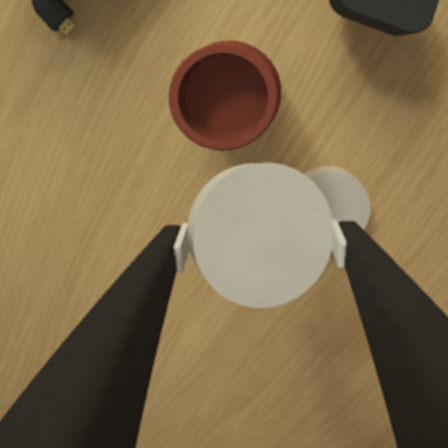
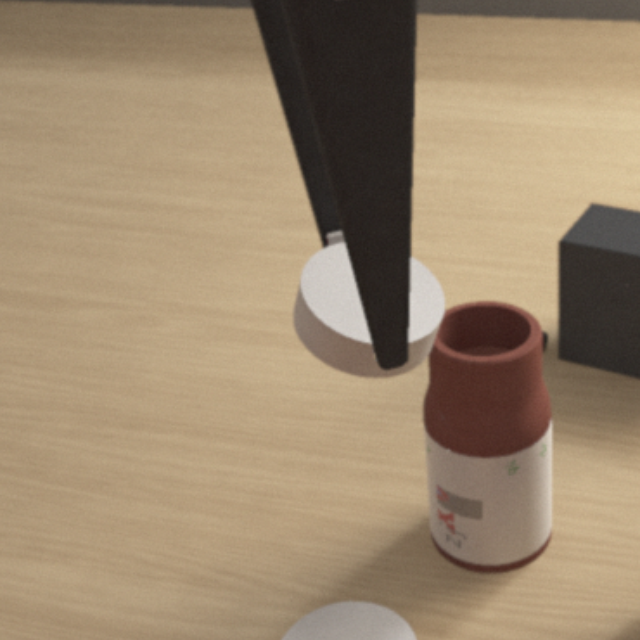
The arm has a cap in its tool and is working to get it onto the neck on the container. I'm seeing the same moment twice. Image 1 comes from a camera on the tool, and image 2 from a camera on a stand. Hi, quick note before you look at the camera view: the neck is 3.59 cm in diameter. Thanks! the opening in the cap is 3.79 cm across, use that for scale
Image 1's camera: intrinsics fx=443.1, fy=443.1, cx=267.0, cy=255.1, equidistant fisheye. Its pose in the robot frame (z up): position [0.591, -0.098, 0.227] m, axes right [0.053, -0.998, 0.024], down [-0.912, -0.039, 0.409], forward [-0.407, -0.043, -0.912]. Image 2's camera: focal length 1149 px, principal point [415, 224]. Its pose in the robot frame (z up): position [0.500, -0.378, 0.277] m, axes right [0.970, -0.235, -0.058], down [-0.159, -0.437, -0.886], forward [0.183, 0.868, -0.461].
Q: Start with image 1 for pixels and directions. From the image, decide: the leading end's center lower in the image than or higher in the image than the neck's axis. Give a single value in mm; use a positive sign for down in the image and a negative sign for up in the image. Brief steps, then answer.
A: Leading end at [253, 230], neck at [222, 97]
Gap along the axis ≈ 17.1 mm
Pushed straight on, it lands at [253, 213]
Its miss has a component of 116.7 px down in the image
Scale that way ≈ 2.93 px/mm
Offset = 116.7 / 2.93 = 39.8 mm
Answer: +39.8
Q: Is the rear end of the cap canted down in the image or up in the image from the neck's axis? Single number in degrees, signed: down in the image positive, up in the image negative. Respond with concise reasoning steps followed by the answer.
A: Leading end at [253, 230]
10 mm back along its center line: [262, 235]
If it were straight, that would be at [253, 243]
The difference has a component of 7.0 px up in the image
At about 3.21 px/mm, that's 7.0 / 3.21 = 2.2 mm
Its rear end leans asin(2.2 / 10) = 13° that way, so its leading end points down in the image
Answer: -13
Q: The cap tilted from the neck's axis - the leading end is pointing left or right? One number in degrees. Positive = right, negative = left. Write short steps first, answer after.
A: Leading end at [253, 230]
10 mm back along its center line: [262, 235]
If it were straight, that would be at [253, 243]
The difference has a component of 9.5 px right
At about 3.46 px/mm, that's 9.5 / 3.46 = 2.7 mm
Its rear end leans asin(2.7 / 10) = 16° that way, so its leading end points left
Answer: -16
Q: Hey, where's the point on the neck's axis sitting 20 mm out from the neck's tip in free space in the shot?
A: [217, 101]
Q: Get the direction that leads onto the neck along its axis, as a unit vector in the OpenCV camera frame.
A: [-0.02, -0.41, 0.91]
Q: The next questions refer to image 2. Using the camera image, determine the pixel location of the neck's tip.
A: [483, 329]
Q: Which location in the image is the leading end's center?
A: [363, 324]
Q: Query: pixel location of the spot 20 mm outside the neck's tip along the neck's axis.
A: [481, 274]
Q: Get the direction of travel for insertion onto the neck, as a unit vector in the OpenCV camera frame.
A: [0.06, 0.89, 0.46]
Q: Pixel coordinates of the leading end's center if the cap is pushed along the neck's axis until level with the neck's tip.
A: [368, 373]
